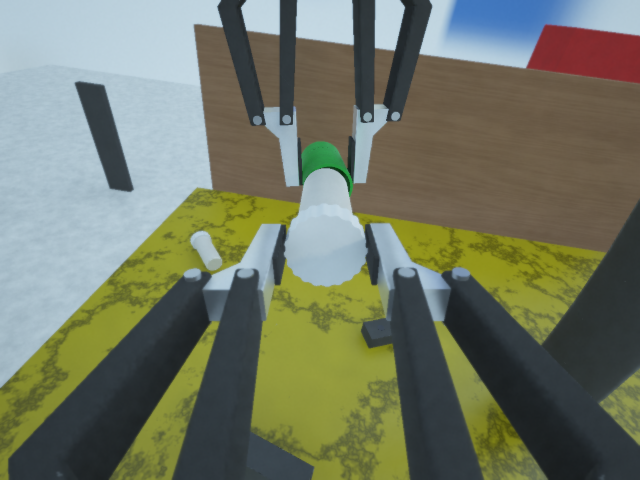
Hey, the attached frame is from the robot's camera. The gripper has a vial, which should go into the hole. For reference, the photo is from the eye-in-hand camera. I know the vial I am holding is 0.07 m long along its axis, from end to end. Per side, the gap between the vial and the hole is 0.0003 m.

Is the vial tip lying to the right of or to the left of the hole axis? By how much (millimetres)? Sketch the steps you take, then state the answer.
Tip at (325, 189), hole at (328, 188)
Gap along the axis ≈ 2.2 mm
Pushed straight in, it lands at (324, 187)
Its miss has a component of 3.2 px left
Scale that way ≈ 1.75 px/mm
Offset = 3.2 / 1.75 = 1.8 mm
Answer: 1.8 mm left
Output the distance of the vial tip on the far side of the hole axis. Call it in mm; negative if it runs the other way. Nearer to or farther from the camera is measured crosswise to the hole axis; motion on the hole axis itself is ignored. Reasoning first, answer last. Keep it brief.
Tip at (325, 189), hole at (328, 188)
Gap along the axis ≈ 2.2 mm
Pushed straight in, it lands at (324, 187)
Its miss has a component of 1.2 px to the near side
Scale that way ≈ 1.62 px/mm
Offset = 1.2 / 1.62 = 0.7 mm
Answer: -0.7
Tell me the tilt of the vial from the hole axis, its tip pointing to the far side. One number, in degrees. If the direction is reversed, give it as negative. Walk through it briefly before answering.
If it were straight, the vial would be seen about 24° from end-on
It's seen about 19° from end-on
Its back end leans 24 - 19 = 5° to the near side, so its tip points to the far side
Answer: 5
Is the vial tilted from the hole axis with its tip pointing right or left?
Right
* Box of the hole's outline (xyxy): [306, 166, 350, 208]
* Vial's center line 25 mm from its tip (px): (325, 206)
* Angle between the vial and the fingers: 0 degrees
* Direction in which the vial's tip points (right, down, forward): [0.01, -0.48, 0.88]
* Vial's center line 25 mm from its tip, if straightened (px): (330, 209)
